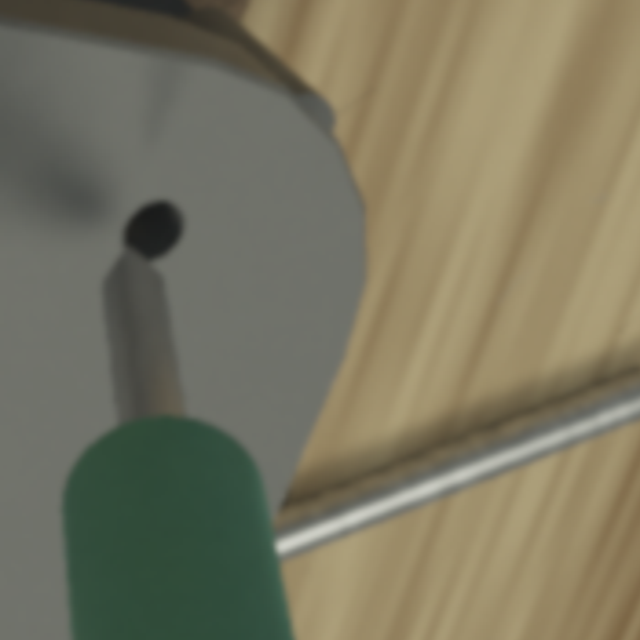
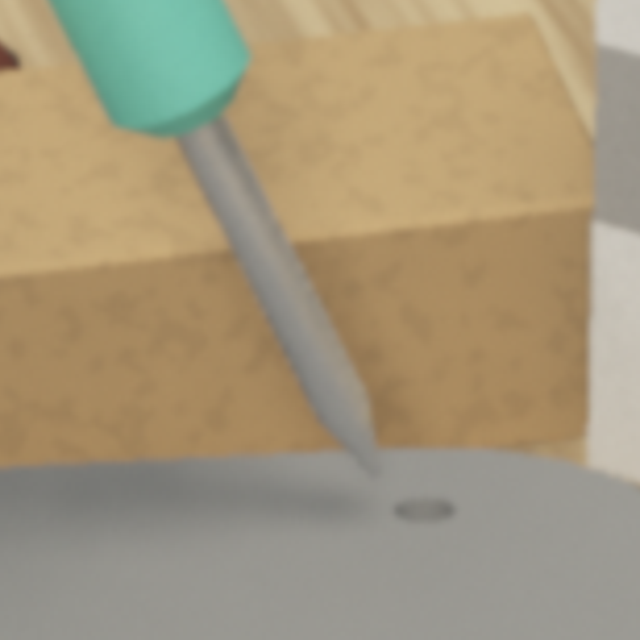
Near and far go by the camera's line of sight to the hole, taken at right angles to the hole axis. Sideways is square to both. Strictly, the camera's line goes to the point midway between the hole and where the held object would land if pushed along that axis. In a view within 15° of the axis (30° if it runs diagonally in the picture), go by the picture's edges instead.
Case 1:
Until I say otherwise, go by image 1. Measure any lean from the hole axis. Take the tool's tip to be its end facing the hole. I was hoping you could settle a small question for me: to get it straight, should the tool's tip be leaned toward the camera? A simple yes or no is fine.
Yes
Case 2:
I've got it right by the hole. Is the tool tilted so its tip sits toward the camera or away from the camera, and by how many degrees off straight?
Tip away from the camera, 19.0°
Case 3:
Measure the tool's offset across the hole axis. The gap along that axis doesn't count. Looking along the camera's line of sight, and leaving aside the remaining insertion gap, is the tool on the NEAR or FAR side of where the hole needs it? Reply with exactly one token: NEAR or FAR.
NEAR
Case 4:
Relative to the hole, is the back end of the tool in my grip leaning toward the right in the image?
No
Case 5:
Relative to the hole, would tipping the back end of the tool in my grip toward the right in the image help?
Yes
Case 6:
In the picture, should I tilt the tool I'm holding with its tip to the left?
Yes
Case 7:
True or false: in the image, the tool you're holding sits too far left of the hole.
True
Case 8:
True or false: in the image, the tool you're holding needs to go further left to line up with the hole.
False
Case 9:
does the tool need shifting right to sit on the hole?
yes
